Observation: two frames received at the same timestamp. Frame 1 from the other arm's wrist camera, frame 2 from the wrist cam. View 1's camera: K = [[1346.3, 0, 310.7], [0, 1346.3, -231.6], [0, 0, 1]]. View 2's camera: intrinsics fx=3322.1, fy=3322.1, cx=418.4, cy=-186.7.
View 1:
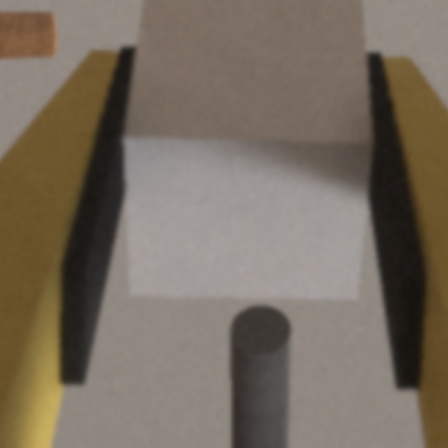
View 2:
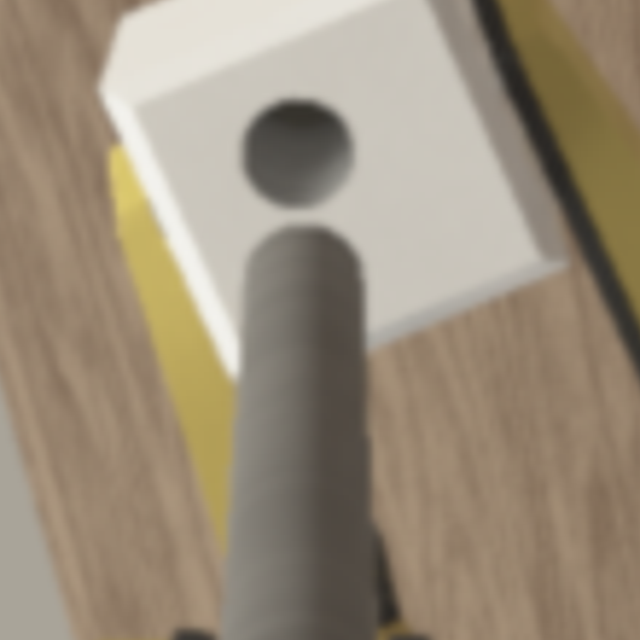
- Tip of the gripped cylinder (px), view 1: (260, 329)
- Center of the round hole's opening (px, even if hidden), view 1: (260, 199)
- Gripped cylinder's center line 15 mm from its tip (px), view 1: (260, 417)
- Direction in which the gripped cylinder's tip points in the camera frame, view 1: [0.02, -0.89, -0.45]
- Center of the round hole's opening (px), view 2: (297, 153)
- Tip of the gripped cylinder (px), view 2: (304, 280)
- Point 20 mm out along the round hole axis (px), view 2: (292, 239)
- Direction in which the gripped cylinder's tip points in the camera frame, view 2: [-0.03, -0.22, 0.97]
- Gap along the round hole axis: 18.4 mm
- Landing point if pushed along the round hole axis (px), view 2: (307, 198)
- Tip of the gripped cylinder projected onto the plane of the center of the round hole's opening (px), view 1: (265, 220)
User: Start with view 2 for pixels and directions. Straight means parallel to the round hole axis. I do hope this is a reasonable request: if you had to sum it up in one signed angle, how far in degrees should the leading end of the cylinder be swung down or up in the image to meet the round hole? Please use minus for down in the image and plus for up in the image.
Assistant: -4°
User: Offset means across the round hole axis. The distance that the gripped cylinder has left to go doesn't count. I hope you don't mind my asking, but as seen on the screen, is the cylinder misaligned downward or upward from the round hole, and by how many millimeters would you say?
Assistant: Downward, 2.9 mm
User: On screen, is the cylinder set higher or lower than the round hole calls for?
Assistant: lower
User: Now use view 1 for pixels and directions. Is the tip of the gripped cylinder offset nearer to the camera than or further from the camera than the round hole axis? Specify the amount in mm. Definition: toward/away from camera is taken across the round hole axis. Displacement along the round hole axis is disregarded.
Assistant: Nearer, 2.9 mm
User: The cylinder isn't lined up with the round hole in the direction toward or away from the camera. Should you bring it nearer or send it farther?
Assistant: Farther
